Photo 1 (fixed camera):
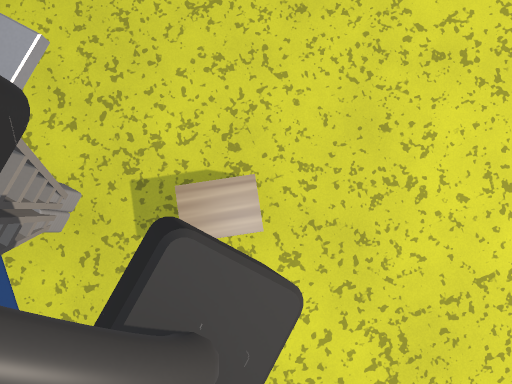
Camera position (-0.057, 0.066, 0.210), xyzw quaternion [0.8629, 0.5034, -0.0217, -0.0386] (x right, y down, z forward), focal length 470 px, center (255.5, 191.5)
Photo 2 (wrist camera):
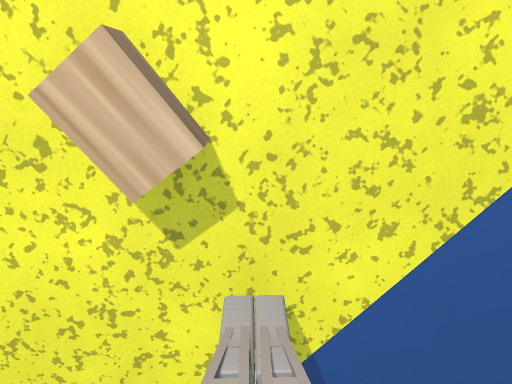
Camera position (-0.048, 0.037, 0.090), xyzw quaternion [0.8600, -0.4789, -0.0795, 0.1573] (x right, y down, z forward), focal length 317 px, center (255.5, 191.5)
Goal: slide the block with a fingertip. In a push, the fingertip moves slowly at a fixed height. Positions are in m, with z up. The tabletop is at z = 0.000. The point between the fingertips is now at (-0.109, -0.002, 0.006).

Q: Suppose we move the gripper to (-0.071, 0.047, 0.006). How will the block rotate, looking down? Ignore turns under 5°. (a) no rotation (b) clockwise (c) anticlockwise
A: c
